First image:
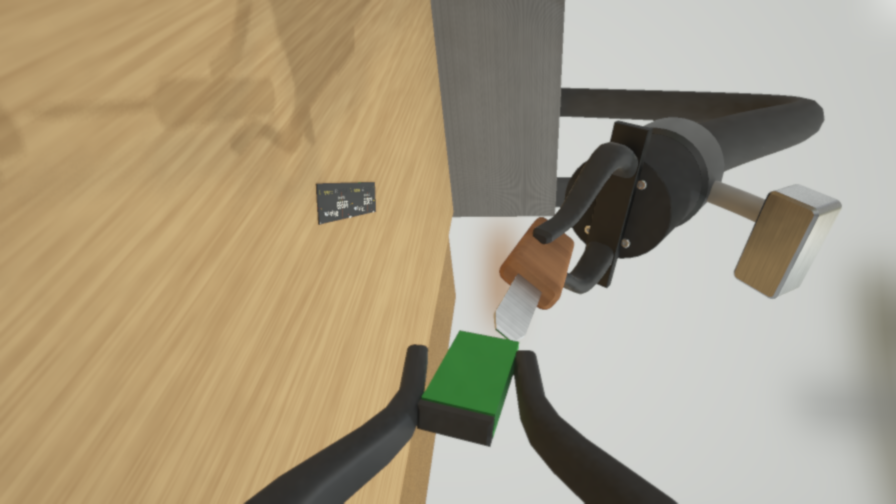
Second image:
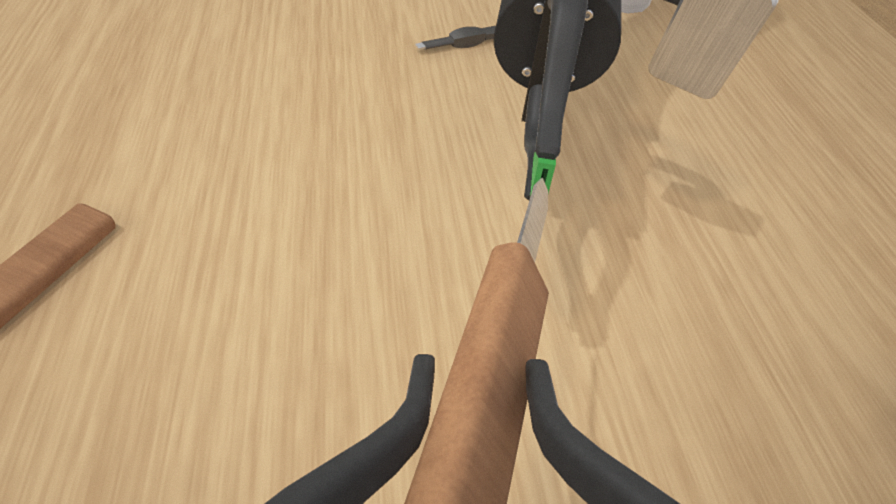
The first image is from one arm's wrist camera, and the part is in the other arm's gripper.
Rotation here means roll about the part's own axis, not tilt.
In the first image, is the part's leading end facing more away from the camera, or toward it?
Toward
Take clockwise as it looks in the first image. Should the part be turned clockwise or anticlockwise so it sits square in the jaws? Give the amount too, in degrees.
Anticlockwise, 28°
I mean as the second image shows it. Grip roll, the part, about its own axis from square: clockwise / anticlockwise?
Anticlockwise
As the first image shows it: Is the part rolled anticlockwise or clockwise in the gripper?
Clockwise
